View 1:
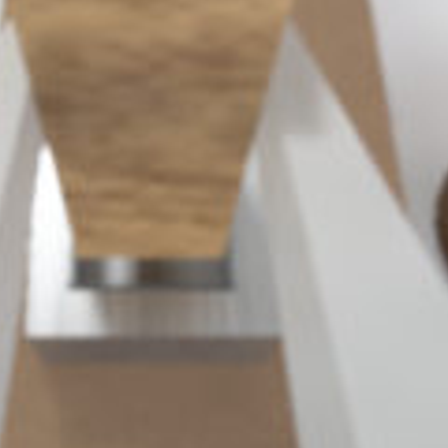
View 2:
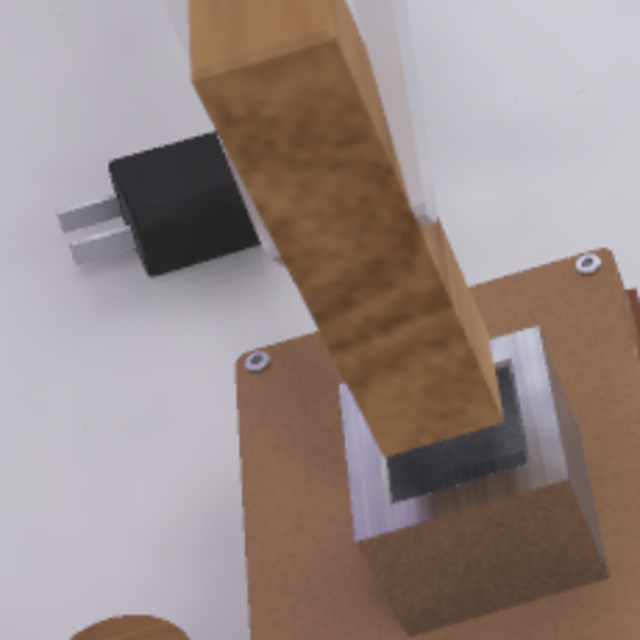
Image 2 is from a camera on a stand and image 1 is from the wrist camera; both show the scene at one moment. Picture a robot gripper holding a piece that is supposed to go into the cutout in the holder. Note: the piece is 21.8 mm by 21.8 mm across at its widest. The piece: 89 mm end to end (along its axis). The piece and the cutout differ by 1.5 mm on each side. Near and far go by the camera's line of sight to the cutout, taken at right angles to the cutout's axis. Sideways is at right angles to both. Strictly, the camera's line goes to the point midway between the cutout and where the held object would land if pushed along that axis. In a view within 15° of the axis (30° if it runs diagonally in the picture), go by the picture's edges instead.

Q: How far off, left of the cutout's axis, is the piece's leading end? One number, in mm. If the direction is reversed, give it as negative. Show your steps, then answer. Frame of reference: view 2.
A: Tip at x=439, y=399, cutout at x=449, y=430
Gap along the axis ≈ 8.6 mm
Pushed straight in, it lands at x=453, y=429
Its miss has a component of 3.4 px right
Scale that way ≈ 5.59 px/mm
Offset = 3.4 / 5.59 = 0.6 mm
So: -0.6
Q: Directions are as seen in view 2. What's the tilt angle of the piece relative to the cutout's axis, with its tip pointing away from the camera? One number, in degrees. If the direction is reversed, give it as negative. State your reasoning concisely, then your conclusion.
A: If it were straight, the piece would be seen about 45° from end-on
It's seen about 45° from end-on
Its rear end leans 45 - 45 = 0°
So: 0
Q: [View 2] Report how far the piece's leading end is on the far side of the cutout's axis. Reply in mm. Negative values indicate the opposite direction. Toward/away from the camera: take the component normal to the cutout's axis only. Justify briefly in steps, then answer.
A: View 2: tip at x=439, y=399, cutout at x=449, y=430
View 1: tip at x=149, y=182, cutout at x=153, y=198
Let g be the gap along the axis, d the offset away from view 2's camera, and s the offset to the right in view 2
s ≈ 0.6 mm
In view 2 it looks 5.8 mm out along the axis: 0.7 g + 0.72 d = 5.8
In view 1 it looks 2.3 mm out along the axis: 0.26 g - 0.94 d - 0.21 s = 2.3
Solving: g = 8.5 mm, d = -0.2 mm
So: -0.2
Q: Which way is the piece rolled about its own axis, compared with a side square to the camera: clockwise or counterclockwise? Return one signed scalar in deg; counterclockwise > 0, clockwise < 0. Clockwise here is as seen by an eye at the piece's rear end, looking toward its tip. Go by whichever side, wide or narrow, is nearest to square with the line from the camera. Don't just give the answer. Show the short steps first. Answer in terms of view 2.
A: Across its tip, its midline runs from x=386, y=414 to x=492, y=383
Square to the camera, that would run from x=388, y=422 to x=489, y=376
So it's rolled about 12° clockwise
So: -12
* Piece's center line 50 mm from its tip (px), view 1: x=149, y=53
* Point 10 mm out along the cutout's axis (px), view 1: x=153, y=180
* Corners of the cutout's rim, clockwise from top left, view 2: x=377, y=400, x=507, y=362, x=525, y=461, x=390, y=500
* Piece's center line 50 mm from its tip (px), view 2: x=345, y=199
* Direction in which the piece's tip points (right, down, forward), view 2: [0.19, 0.66, 0.73]
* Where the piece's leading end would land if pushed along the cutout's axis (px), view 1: x=149, y=197
